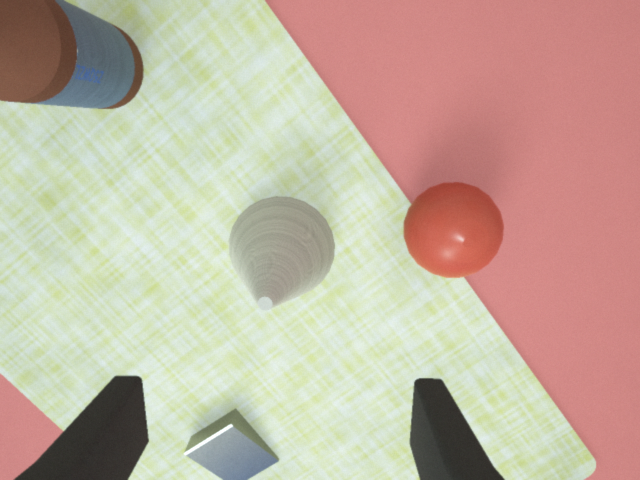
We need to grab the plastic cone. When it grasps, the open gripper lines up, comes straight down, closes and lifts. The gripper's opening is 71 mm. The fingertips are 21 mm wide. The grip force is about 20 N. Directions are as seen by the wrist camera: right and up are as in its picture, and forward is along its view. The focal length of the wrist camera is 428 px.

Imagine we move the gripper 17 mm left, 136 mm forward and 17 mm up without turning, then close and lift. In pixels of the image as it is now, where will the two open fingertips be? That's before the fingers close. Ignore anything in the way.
(211, 288) and (332, 290)

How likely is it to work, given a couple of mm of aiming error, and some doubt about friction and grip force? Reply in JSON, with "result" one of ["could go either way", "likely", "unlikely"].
{"result": "likely"}

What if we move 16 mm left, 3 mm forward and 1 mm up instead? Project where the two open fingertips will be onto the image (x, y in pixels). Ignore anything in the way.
(92, 401) and (351, 403)

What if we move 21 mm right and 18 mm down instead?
(223, 477) and (488, 479)

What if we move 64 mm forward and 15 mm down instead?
(208, 385) and (378, 387)

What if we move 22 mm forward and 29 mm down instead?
(174, 475) and (397, 477)

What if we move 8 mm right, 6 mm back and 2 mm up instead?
(169, 413) and (449, 415)

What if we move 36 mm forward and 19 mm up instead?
(187, 316) and (389, 317)

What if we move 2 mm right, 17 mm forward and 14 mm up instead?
(176, 342) and (407, 344)
